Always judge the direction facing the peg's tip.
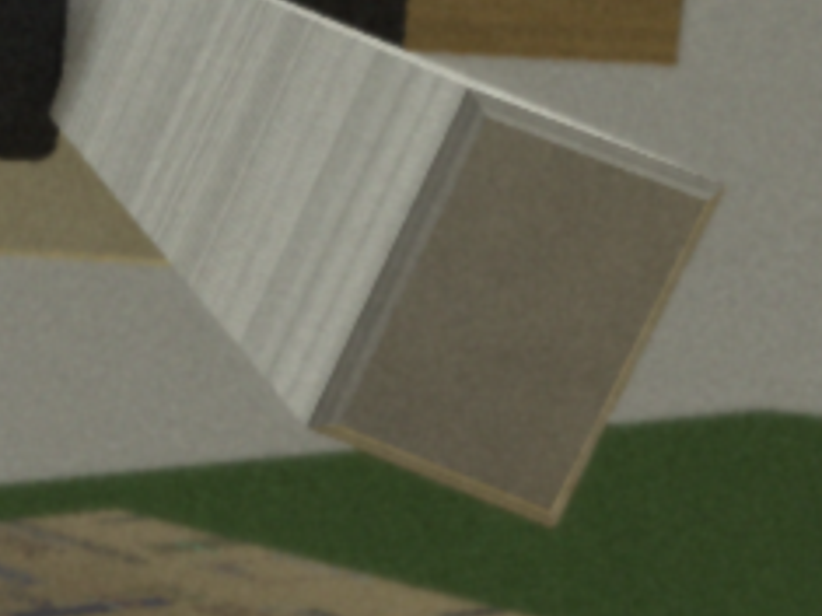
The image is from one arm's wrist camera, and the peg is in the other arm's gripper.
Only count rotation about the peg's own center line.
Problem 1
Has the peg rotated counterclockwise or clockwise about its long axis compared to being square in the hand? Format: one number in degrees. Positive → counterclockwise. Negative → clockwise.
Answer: -19
